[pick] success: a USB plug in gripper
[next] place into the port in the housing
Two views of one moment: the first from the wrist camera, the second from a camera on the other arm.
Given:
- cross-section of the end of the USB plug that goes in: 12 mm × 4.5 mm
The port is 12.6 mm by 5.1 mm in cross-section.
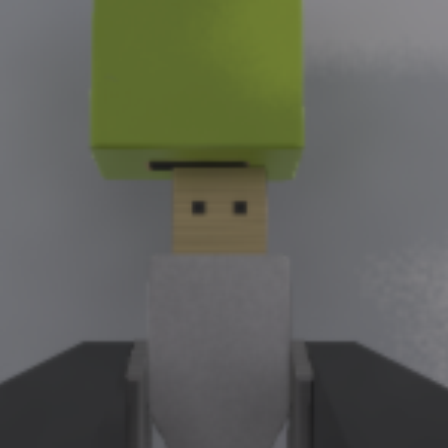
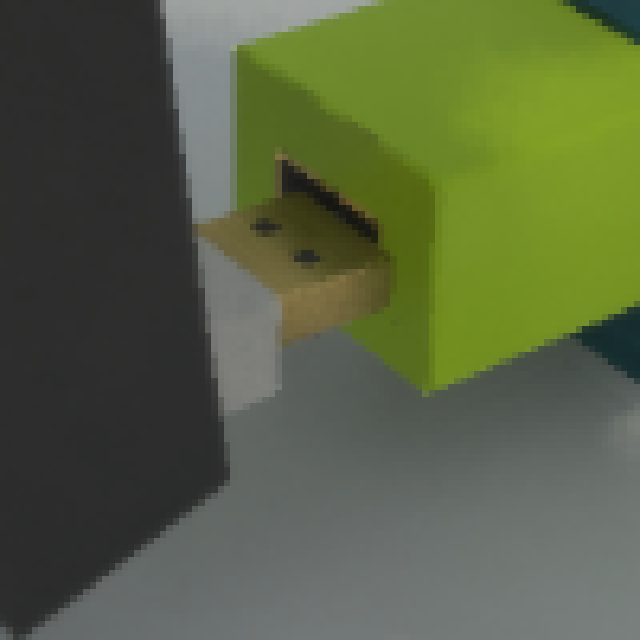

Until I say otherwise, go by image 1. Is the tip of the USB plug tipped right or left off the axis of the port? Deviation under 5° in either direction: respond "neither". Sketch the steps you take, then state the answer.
Tip at [219, 169]
30 mm back along its center line: [219, 401]
If it were straight, that would be at [219, 401]
The difference has a component of 0.2 px left
At about 7.95 px/mm, that's 0.2 / 7.95 = 0.0 mm
Its rear end leans asin(0.0 / 30) = 0° that way
So: neither
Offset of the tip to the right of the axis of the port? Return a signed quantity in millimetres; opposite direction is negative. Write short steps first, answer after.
Tip at [219, 169], port at [197, 165]
Gap along the axis ≈ 0.2 mm
Pushed straight in, it lands at [219, 167]
Its miss has a component of 21.7 px right
Scale that way ≈ 7.67 px/mm
Offset = 21.7 / 7.67 = 2.8 mm
So: 2.8
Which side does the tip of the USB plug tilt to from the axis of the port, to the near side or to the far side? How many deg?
far side, 2°
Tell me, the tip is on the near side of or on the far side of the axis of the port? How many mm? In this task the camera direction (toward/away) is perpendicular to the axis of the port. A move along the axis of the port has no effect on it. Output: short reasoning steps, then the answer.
Image 1: tip at [219, 169], port at [197, 165]
Image 2: tip at [346, 247], port at [327, 217]
Let g be the gap along the axis, d the offset away from image 1's camera, and s the offset to the right in image 1
s ≈ 2.8 mm
In image 1 it looks 0.4 mm out along the axis: 0.97 g + 0.22 d = 0.4
In image 2 it looks 2.6 mm across the axis (down is positive): 0.8 d + 0.61 s = 2.6
Solving: g = 0.2 mm, d = 1.1 mm
So: far side, 1.1 mm
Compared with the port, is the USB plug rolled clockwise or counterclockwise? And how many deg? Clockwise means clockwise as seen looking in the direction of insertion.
0°
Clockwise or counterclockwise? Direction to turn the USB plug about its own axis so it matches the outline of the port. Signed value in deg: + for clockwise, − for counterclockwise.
0
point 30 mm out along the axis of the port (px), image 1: [197, 399]
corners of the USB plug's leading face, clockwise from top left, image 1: [172, 165], [265, 165], [264, 173], [174, 173]
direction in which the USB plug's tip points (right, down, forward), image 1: [0.00, -0.98, 0.21]
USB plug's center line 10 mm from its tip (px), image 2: [237, 285]
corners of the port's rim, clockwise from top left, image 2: [279, 154], [377, 224], [375, 282], [279, 210]
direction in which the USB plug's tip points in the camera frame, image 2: [0.79, -0.27, 0.54]
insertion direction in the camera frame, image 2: [0.79, -0.29, 0.53]
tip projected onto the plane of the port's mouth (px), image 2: [348, 246]
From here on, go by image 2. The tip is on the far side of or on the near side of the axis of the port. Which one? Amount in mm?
near side, 1.5 mm
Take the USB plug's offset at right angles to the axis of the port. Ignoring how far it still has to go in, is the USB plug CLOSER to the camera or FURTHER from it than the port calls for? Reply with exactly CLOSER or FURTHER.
CLOSER
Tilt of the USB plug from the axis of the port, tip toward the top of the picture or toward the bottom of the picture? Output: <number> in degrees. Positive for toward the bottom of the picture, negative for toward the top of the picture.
1
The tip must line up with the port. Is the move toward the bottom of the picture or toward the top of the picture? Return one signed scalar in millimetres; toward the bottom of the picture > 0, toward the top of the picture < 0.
-2.6
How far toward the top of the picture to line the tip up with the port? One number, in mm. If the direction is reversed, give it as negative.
2.6
